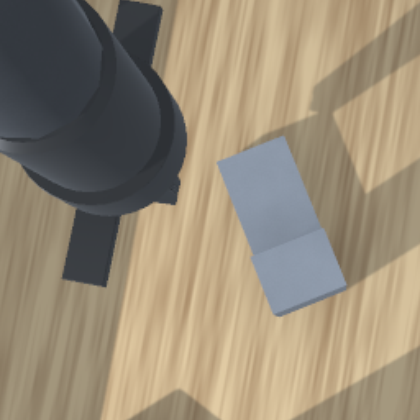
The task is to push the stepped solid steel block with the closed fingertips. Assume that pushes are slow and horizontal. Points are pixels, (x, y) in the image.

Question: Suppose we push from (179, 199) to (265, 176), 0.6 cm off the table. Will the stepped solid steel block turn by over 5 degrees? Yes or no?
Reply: Yes

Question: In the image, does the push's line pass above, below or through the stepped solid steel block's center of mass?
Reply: Above it

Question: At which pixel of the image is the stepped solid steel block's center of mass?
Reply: (290, 248)
